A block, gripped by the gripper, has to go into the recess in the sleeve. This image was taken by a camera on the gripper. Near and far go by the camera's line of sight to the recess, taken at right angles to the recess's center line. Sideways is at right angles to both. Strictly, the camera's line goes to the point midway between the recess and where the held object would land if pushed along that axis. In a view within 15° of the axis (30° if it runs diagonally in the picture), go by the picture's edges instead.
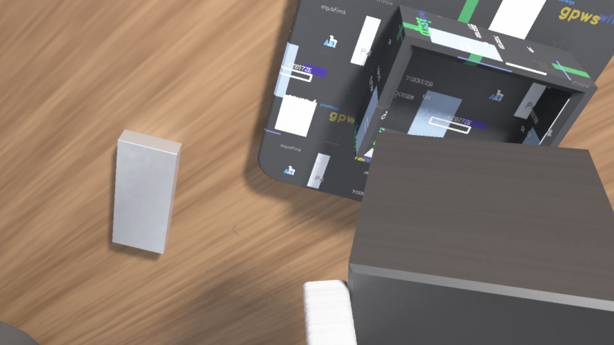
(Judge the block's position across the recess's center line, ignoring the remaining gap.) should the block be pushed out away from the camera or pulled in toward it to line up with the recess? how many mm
pushed out away from the camera, 6.6 mm
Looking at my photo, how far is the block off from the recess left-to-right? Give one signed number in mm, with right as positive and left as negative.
-4.9 mm
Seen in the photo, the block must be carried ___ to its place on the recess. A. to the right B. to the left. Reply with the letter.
A
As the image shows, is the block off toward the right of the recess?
No
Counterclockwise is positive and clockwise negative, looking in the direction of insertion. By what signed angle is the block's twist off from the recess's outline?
+17°
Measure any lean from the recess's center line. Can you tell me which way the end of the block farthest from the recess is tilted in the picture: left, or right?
Left
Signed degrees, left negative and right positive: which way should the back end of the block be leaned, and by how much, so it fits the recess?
+7°
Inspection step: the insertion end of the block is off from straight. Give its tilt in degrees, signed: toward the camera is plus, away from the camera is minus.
-6°
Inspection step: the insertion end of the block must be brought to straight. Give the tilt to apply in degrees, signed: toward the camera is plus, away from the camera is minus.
6°
